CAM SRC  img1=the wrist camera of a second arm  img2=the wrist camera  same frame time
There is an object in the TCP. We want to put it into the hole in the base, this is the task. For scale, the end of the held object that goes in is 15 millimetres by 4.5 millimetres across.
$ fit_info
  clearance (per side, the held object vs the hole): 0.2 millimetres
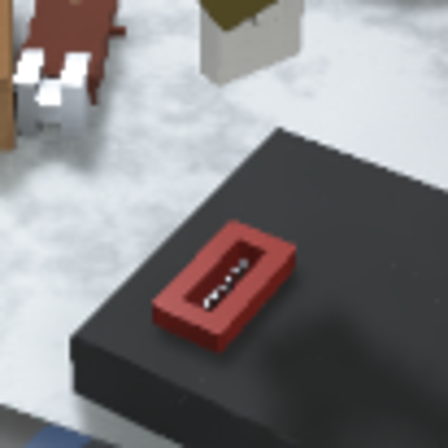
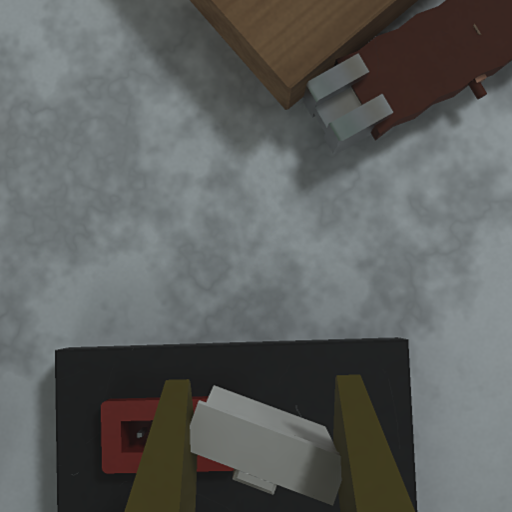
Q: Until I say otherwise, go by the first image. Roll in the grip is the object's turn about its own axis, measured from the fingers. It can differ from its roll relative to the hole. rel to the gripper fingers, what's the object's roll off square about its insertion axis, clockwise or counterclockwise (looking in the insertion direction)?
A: clockwise
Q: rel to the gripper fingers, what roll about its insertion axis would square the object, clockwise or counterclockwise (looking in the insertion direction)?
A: counterclockwise
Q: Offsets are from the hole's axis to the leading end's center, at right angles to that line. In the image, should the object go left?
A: Yes
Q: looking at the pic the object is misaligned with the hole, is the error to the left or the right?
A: to the right
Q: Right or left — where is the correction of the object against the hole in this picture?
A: Left
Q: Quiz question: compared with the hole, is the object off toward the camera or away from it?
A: Away from it
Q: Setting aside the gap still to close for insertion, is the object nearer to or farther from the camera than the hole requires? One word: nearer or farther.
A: farther
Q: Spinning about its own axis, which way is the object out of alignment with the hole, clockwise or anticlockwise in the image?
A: It's out clockwise.
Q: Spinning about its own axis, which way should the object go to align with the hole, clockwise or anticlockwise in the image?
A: It should go anticlockwise.
